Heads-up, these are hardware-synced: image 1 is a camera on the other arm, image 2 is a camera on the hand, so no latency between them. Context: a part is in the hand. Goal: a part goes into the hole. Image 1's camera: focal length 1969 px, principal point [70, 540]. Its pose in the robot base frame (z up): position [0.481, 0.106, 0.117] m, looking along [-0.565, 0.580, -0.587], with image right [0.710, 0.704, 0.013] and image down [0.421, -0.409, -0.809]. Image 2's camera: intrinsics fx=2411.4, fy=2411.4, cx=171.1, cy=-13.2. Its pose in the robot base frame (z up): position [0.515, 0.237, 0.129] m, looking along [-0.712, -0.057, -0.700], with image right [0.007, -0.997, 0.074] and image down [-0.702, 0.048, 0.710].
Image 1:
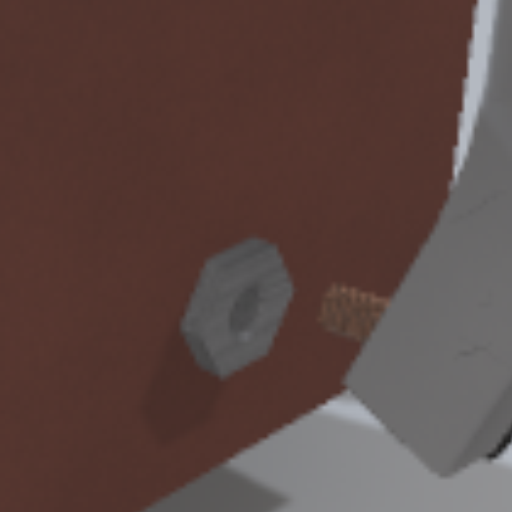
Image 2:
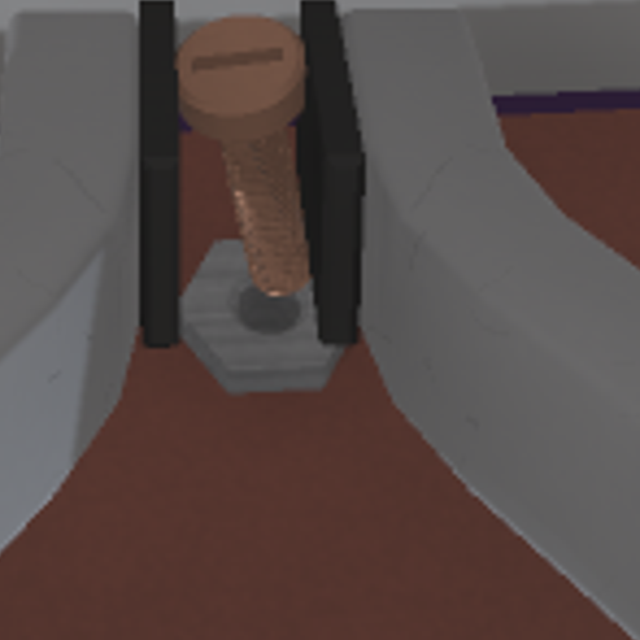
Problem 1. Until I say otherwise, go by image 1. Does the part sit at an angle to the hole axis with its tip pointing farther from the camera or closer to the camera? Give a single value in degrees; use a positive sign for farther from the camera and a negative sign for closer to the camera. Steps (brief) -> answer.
Tip at [329, 306]
10 mm back along its center line: [440, 344]
If it were straight, that would be at [429, 350]
The difference has a component of 8.6 px farther from the camera
At about 5.9 px/mm, that's 8.6 / 5.9 = 1.5 mm
Its back end leans asin(1.5 / 10) = 9° that way, so its tip points closer to the camera
Answer: -9

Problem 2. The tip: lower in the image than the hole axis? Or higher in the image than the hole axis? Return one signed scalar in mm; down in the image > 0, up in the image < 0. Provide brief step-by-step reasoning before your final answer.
Tip at [329, 306], hole at [249, 313]
Gap along the axis ≈ 8.4 mm
Pushed straight in, it lands at [251, 270]
Its miss has a component of 39.4 px up in the image
Scale that way ≈ 11.91 px/mm
Offset = 39.4 / 11.91 = 3.3 mm
Answer: -3.3

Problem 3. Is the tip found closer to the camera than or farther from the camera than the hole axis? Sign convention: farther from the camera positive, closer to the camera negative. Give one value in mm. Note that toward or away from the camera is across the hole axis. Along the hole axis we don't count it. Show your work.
Image 1: tip at [329, 306], hole at [249, 313]
Image 2: tip at [282, 271], hole at [269, 301]
Let g be the gap along the axis, d the offset away from image 1's camera, and s the offset downward in image 1
s ≈ -3.3 mm
In image 1 it looks 5.7 mm out along the axis: 0.84 g + 0.54 d + 0.01 s = 5.7
In image 2 it looks 0.7 mm across the axis (right is positive): -0.9 d + 0.44 s = 0.7
Solving: g = 8.4 mm, d = -2.4 mm
Answer: -2.4
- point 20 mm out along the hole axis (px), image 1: [439, 402]
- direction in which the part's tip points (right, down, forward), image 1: [-0.82, -0.36, 0.45]
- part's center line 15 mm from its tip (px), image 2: [247, 110]
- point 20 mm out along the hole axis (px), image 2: [281, 95]
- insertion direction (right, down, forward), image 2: [-0.01, 0.70, 0.71]
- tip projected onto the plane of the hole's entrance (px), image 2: [276, 353]

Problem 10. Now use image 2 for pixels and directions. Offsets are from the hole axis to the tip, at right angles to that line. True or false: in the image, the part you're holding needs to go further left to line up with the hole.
True

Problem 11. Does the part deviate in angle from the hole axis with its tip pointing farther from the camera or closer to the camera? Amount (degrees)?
farther, 1 deg
